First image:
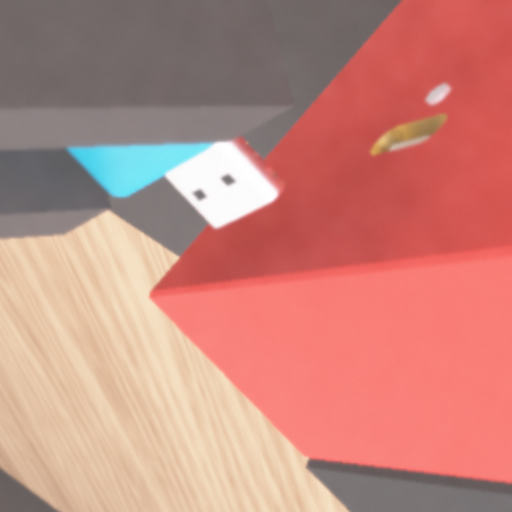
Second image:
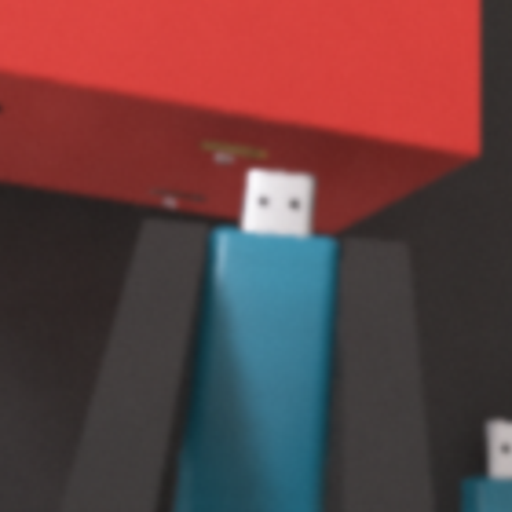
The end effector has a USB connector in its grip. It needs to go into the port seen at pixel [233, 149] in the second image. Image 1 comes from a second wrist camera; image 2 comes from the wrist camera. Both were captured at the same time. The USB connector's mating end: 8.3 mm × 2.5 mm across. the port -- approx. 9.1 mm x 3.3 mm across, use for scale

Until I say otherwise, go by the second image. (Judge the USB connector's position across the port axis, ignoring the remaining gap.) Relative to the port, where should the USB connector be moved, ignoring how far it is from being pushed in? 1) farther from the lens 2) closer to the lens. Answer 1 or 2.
1
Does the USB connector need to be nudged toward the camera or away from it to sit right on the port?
Away from it
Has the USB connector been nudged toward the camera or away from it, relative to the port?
Toward it
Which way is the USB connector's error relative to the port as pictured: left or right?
Right
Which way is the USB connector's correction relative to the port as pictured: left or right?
Left
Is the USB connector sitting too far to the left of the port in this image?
No
